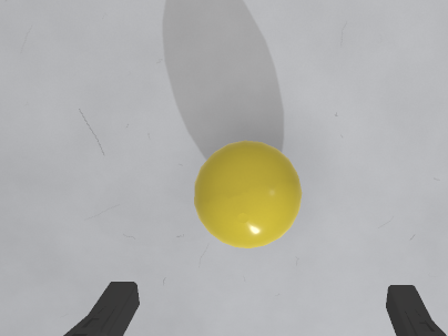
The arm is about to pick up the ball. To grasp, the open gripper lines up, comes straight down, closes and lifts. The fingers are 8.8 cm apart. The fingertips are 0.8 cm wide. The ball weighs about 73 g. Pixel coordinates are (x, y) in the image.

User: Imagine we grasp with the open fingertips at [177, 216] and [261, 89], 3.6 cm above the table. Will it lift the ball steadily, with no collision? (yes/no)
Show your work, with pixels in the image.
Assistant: Way in: clear.
The fingers overlap it by 1.5 cm from their tips.
They only catch its edge, so the first finger pushes it aside.
Answer: no
